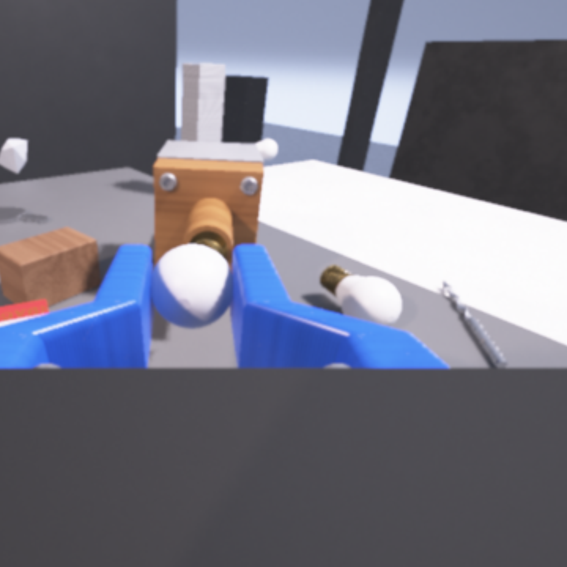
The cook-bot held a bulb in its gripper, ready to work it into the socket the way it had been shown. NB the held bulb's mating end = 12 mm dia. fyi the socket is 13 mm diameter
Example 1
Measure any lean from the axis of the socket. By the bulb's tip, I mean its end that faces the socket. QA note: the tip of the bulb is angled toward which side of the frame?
Right
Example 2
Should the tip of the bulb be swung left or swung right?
It should be swung left.
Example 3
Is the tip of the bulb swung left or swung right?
It's swung right.
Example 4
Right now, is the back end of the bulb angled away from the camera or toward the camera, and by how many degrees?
Toward the camera, 6 degrees
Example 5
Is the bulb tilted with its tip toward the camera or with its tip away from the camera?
It's tilted 6° with its tip away from the camera.
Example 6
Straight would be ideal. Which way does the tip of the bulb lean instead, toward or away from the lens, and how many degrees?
Away from the lens, 6°
